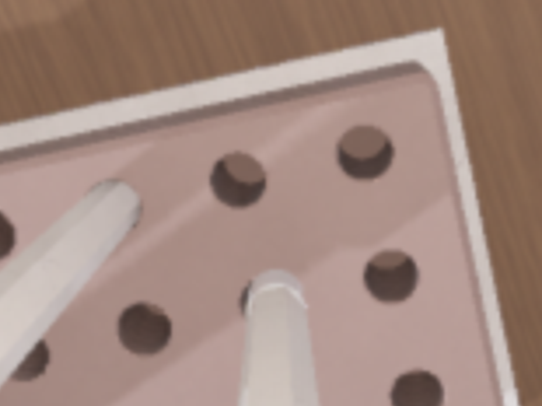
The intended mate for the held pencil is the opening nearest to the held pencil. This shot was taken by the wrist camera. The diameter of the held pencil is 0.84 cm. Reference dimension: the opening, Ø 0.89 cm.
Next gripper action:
Tilt the held pencil's rear end 2.1° left and 5.5° farther from the camera, pivoting on its leading end. Move the held pencil 1.1 mm left and 4.1 mm farther from the camera. Then guide it straight in.
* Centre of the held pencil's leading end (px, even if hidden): (276, 295)
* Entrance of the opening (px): (267, 303)
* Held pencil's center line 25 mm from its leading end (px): (276, 329)
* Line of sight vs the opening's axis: 15.9°
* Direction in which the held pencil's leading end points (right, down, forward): [-0.06, -0.09, 0.99]
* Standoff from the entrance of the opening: 9.1 mm
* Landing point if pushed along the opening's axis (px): (279, 280)
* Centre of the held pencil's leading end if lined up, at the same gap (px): (263, 319)
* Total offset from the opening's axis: 4.2 mm
